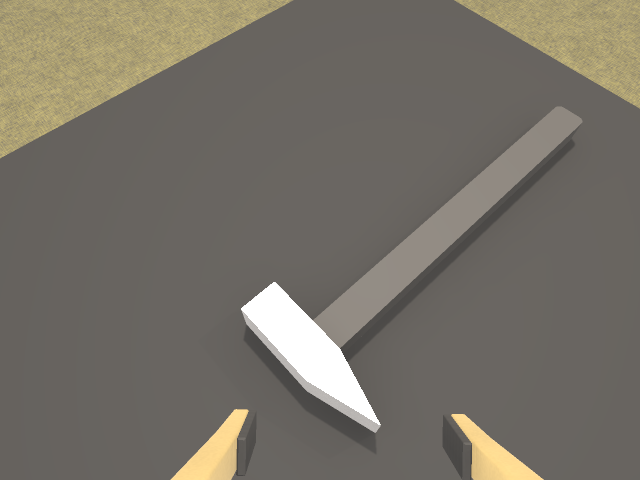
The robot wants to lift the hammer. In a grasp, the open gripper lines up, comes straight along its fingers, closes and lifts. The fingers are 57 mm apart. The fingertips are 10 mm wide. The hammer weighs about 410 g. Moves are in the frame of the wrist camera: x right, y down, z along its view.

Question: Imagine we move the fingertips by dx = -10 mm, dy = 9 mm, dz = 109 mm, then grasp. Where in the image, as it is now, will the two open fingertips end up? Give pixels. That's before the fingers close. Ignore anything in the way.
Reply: [265, 363] and [371, 365]

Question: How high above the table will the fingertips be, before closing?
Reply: 18 mm

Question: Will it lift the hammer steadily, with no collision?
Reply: Yes

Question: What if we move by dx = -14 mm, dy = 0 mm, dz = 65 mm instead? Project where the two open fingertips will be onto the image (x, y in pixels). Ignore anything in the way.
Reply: [245, 369] and [374, 371]
